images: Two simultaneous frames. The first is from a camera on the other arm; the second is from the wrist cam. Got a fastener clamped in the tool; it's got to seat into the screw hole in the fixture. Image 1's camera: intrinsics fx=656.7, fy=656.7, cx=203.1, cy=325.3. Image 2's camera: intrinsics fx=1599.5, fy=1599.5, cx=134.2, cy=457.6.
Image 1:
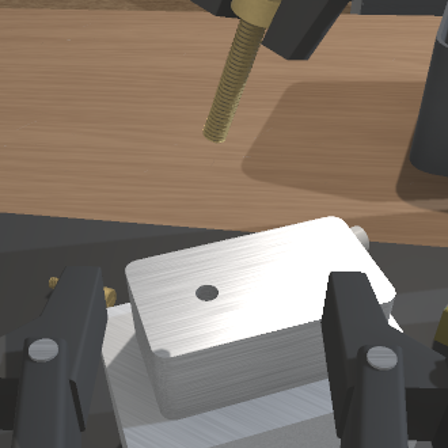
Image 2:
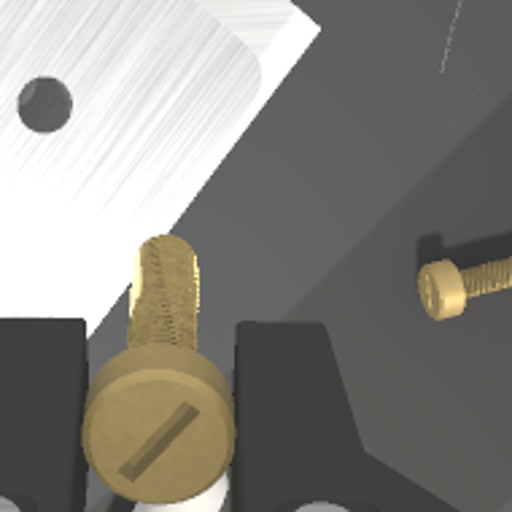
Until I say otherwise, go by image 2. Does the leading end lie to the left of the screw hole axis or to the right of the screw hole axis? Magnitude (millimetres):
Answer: right, 2 mm

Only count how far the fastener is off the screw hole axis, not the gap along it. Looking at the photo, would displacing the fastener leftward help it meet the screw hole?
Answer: Yes

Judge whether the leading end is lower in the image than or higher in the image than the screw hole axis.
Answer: lower

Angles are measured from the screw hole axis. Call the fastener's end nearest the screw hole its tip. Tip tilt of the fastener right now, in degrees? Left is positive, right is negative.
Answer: -16°

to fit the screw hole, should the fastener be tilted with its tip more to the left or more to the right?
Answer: left

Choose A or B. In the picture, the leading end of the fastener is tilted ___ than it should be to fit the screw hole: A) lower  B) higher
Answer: B

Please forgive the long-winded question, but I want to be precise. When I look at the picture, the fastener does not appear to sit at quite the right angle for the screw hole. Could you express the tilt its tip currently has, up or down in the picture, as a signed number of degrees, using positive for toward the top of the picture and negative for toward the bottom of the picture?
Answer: +8°
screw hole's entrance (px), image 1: [207, 292]
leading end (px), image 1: [213, 136]
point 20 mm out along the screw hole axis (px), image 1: [204, 237]
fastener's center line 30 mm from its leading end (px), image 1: [256, 15]
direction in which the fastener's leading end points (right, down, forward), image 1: [-0.28, 0.62, 0.73]
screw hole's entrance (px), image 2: [44, 105]
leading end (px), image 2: [165, 262]
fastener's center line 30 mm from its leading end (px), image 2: [159, 408]
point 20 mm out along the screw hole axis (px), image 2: [83, 131]
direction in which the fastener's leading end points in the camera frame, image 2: [0.03, -0.48, 0.88]
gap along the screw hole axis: 45 mm
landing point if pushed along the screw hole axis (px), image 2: [62, 176]
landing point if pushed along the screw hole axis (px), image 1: [217, 273]

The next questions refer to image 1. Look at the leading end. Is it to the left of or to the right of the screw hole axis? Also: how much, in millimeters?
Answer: right, 3 mm

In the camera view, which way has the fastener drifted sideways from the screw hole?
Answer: To the right

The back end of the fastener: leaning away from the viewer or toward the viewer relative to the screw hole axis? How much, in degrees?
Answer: toward, 3 degrees

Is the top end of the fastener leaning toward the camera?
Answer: Yes
